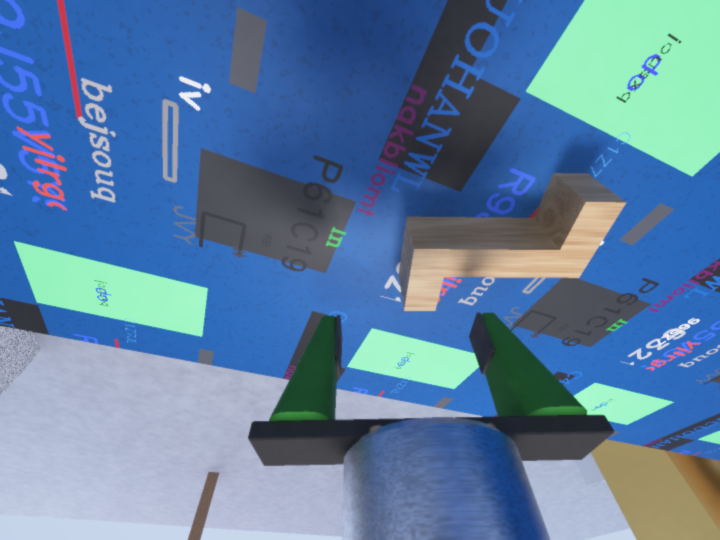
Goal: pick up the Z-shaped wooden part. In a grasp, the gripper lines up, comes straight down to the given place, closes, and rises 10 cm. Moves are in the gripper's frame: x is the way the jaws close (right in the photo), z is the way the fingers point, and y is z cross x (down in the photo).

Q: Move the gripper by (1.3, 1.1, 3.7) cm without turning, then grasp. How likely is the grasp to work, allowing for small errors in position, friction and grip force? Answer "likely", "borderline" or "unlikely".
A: likely

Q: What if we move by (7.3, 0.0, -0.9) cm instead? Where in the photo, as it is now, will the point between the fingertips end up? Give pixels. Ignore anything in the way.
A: (574, 339)

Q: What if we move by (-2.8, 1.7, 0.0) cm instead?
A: (348, 348)

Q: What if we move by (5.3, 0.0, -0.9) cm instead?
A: (528, 339)

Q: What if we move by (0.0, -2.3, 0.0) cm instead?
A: (411, 289)

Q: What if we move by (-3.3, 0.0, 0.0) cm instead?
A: (336, 327)

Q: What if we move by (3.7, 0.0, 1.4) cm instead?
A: (477, 303)

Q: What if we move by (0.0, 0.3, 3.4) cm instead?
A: (398, 281)

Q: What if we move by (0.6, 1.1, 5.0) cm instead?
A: (404, 273)
